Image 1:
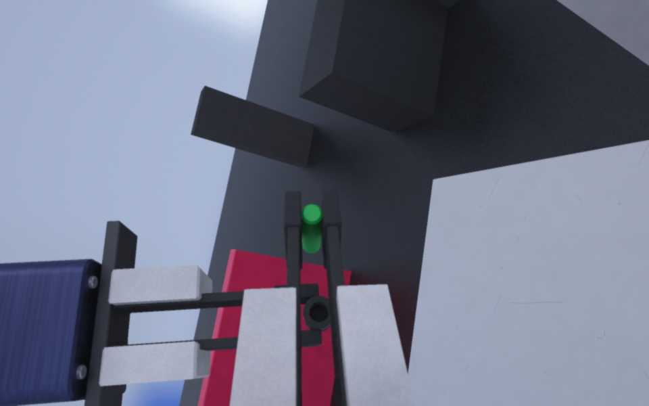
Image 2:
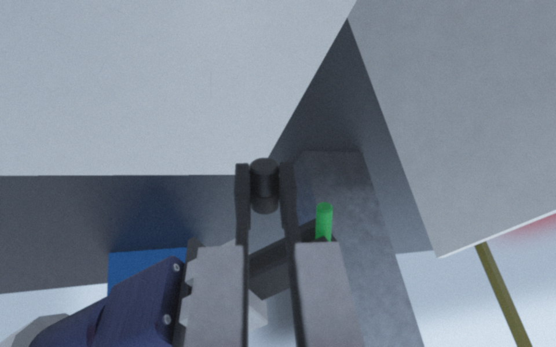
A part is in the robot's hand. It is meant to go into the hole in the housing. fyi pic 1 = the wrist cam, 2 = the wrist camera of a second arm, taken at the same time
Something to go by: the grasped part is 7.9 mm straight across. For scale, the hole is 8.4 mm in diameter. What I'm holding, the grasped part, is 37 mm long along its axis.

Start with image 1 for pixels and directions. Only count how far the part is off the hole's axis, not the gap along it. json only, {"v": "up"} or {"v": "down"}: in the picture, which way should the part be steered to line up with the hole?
{"v": "down"}
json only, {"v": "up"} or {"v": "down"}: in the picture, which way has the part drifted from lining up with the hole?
{"v": "up"}
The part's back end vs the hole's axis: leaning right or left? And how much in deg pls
right, 1°
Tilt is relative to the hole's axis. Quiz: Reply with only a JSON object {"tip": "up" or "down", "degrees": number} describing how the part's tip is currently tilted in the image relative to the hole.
{"tip": "down", "degrees": 3}
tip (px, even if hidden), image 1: [311, 245]
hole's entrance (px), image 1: [319, 311]
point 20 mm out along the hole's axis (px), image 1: [319, 305]
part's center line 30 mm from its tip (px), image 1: [311, 220]
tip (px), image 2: [324, 206]
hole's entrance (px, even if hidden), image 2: [264, 205]
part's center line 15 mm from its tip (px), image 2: [323, 228]
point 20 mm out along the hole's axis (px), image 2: [265, 235]
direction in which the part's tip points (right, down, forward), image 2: [-0.04, -0.81, -0.58]
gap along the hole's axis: 0.3 mm
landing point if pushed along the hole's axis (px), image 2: [324, 205]
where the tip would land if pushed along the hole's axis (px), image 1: [311, 245]
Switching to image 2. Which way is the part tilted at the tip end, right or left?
Left
